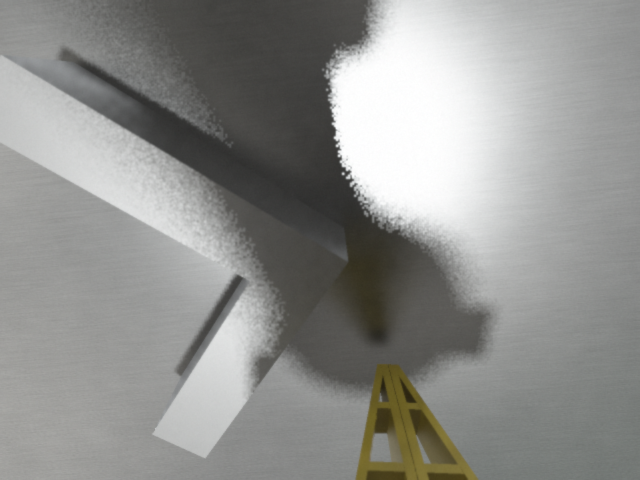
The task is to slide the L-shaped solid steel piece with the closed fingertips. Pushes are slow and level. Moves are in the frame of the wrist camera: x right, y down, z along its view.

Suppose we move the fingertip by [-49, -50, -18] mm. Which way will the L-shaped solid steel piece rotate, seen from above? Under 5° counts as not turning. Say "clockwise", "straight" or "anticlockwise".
anticlockwise

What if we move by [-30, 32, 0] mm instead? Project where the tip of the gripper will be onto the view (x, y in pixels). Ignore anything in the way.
[310, 453]

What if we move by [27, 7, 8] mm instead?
[448, 382]
